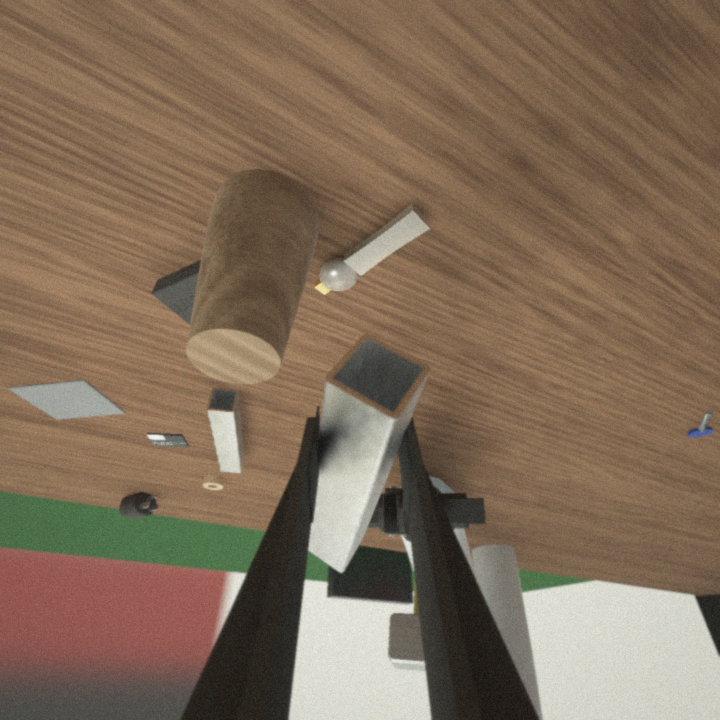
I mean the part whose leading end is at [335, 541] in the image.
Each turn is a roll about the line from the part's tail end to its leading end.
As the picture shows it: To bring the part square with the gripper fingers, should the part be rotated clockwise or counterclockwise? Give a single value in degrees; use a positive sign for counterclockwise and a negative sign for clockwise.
+31

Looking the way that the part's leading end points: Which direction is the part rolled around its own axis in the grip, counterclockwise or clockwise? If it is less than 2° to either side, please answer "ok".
Clockwise

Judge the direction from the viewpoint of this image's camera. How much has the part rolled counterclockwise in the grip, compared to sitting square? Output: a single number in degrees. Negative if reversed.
-31

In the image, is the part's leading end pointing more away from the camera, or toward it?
Away

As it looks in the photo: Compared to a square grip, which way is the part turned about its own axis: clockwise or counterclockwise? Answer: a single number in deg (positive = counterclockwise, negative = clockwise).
-31
